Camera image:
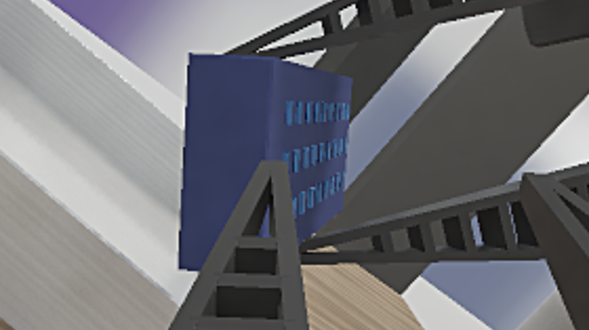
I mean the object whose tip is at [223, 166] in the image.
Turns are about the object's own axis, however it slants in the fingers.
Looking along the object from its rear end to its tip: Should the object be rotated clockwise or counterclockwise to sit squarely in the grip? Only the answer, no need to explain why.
Clockwise
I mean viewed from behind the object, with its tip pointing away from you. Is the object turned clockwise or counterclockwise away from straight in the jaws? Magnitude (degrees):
17.0 degrees counterclockwise
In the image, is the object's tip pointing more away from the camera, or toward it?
Toward
